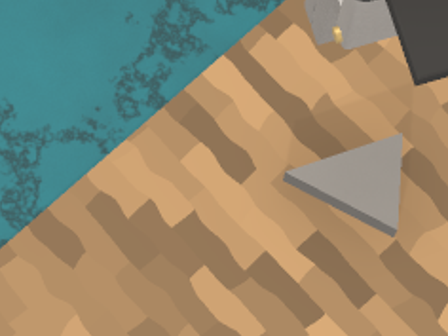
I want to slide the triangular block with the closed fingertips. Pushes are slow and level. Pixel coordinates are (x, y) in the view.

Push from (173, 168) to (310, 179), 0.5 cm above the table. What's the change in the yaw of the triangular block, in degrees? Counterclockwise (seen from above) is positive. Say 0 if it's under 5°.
0
